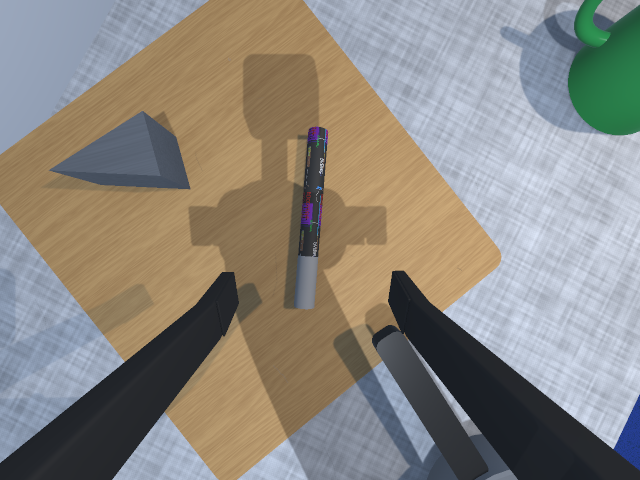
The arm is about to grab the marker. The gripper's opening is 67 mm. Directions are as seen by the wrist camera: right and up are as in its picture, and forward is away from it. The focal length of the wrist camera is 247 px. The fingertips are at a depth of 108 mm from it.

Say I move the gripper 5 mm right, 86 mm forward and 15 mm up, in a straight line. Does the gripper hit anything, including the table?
No.

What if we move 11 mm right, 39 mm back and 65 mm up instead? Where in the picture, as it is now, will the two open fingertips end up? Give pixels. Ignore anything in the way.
[228, 79] and [466, 82]

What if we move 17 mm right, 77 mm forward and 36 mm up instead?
[293, 220] and [383, 219]

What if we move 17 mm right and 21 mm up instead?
[275, 240] and [427, 239]

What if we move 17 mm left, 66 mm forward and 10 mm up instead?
[244, 256] and [340, 255]
